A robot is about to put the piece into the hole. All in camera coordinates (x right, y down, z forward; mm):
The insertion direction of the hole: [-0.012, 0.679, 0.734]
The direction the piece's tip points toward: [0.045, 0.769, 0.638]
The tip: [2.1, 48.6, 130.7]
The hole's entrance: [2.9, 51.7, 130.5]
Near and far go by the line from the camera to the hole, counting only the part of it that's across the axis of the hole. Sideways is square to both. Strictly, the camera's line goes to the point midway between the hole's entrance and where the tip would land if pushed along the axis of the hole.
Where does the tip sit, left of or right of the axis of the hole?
Left
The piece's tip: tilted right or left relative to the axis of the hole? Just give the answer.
Right
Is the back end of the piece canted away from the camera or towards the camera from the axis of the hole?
Away
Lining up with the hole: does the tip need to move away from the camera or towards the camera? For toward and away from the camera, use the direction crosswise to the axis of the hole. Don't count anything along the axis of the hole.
Towards
